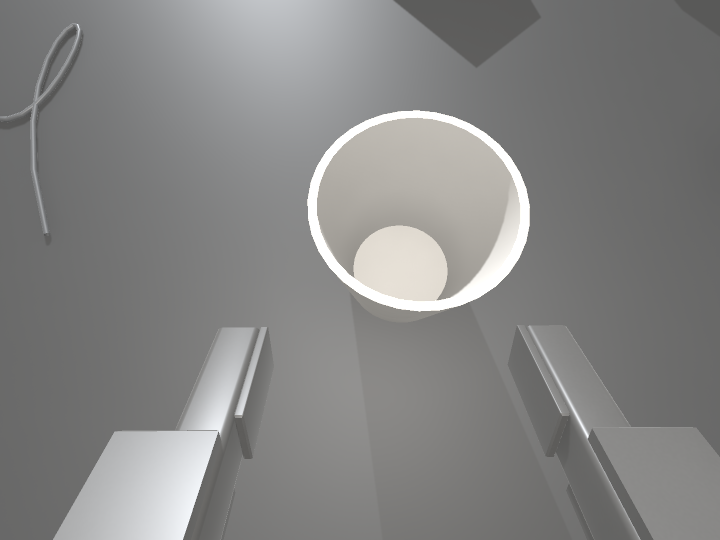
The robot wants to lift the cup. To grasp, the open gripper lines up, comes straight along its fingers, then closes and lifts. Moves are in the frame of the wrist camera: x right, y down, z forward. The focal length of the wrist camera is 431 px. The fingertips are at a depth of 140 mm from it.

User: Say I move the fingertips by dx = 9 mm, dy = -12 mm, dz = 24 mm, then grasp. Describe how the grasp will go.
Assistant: It slips out as the fingers close.

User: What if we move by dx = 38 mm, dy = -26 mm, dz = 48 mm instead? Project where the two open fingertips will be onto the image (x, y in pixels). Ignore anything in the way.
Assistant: (380, 267) and (559, 266)

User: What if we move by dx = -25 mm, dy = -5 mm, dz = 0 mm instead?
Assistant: (195, 332) and (435, 330)

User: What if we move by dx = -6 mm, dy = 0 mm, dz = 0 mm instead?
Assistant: (253, 346) and (493, 345)

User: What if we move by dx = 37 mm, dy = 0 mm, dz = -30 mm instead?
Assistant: (392, 368) and (698, 365)

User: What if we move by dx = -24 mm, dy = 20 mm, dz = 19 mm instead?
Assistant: (218, 391) and (429, 390)

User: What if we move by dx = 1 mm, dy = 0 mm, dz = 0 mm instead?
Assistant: (274, 346) and (514, 345)

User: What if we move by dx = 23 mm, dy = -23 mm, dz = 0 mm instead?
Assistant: (343, 277) and (583, 275)

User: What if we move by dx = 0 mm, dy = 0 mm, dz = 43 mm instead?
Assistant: (292, 328) and (475, 327)
